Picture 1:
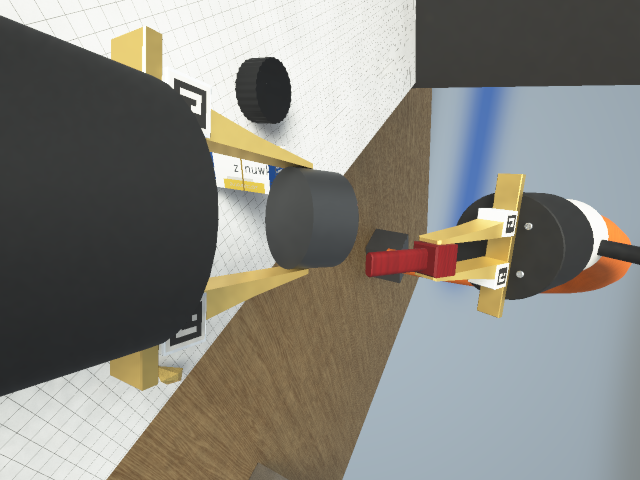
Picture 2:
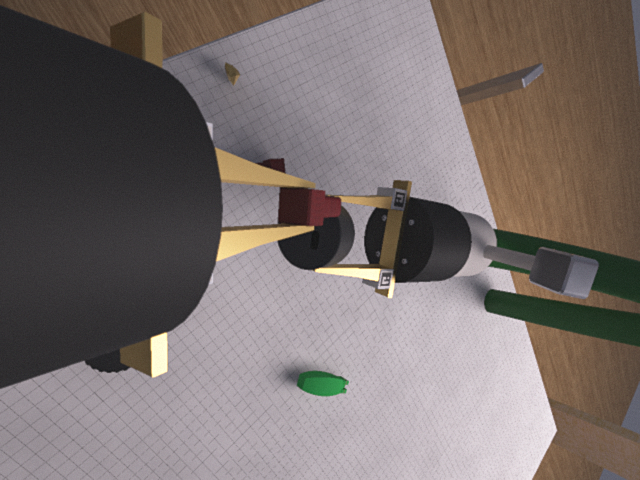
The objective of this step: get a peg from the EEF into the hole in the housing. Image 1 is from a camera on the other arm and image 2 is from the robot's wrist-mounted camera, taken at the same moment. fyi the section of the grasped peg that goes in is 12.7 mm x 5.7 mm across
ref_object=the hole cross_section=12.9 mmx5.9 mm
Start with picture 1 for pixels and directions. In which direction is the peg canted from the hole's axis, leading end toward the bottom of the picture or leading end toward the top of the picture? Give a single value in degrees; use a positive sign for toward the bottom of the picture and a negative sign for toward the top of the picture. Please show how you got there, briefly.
Leading end at (368, 264)
50 mm back along its center line: (436, 257)
If it were straight, that would be at (434, 261)
The difference has a component of 3.7 px toward the top of the picture
At about 1.73 px/mm, that's 3.7 / 1.73 = 2.1 mm
Its back end leans asin(2.1 / 50) = 2° that way, so its leading end points toward the bottom of the picture
So: 2

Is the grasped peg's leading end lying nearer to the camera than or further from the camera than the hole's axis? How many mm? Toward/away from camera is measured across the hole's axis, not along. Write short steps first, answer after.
Picture 1: leading end at (368, 264), hole at (336, 213)
Picture 2: leading end at (337, 206), hole at (314, 240)
Let g be the gap along the axis, d the offset away from picture 1's camera, and s the offset downward in picture 1
s ≈ 26.2 mm
In picture 1 it looks 17.2 mm out along the axis: 0.81 g - 0.58 d + 0.05 s = 17.2
In picture 2 it looks -15.8 mm out along the axis: 0.46 g + 0.84 d - 0.29 s = -15.8
Solving: g = 9.1 mm, d = -14.7 mm
So: 14.7 mm nearer

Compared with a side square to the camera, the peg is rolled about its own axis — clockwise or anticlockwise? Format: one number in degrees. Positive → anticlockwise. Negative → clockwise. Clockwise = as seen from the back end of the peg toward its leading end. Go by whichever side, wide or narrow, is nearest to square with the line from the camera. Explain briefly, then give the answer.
Across its leading end, its midline runs from (367, 276) to (369, 253)
Square to the camera, that would run from (369, 276) to (367, 253)
So it's rolled about 15° anticlockwise
So: 15

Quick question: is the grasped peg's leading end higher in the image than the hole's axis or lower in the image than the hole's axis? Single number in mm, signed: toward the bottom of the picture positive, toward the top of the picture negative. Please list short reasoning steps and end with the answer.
Leading end at (368, 264), hole at (336, 213)
Gap along the axis ≈ 9.0 mm
Pushed straight in, it lands at (354, 265)
Its miss has a component of 52.0 px toward the bottom of the picture
Scale that way ≈ 1.98 px/mm
Offset = 52.0 / 1.98 = 26.3 mm
So: 26.3

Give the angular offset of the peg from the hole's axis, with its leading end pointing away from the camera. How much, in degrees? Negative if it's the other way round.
2

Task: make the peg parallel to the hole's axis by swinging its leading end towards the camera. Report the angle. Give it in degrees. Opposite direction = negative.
2
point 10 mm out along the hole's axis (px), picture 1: (351, 214)
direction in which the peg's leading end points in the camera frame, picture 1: [-0.86, 0.04, -0.52]
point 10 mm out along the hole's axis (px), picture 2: (307, 240)
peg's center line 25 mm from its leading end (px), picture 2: (320, 206)
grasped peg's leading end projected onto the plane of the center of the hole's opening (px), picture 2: (342, 207)
